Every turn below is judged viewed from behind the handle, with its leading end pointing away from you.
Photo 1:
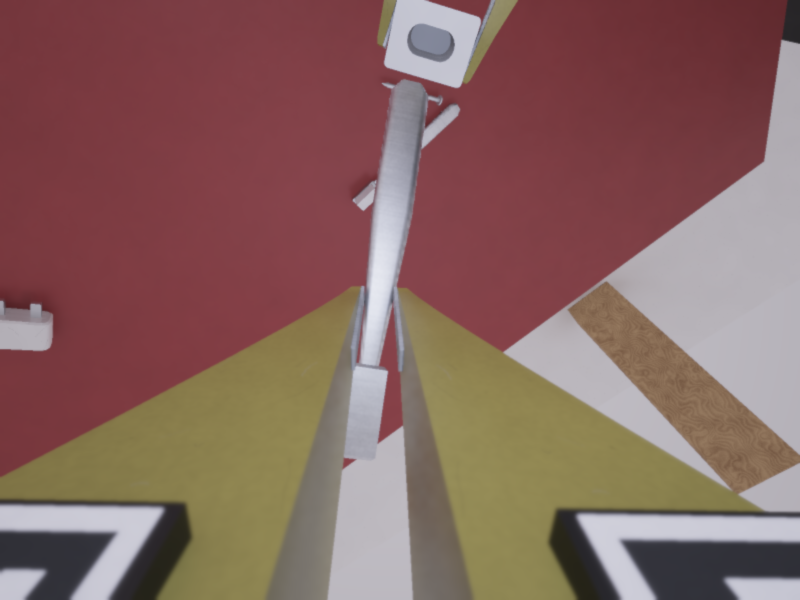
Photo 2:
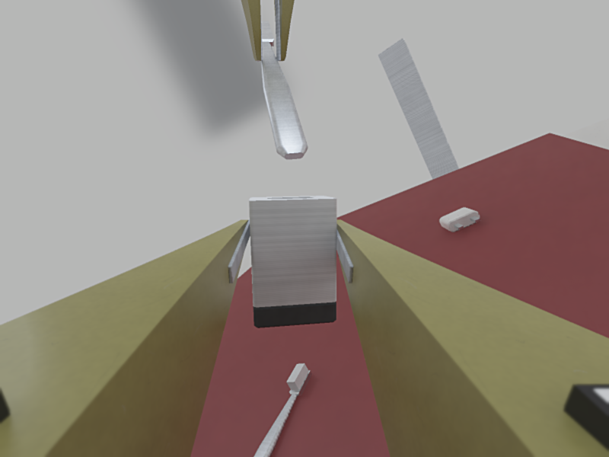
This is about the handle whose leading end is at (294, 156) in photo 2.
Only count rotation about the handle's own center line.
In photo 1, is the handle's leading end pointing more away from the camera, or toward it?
away
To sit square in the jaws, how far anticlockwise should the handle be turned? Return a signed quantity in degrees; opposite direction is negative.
6
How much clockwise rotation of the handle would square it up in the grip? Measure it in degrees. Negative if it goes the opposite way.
-6
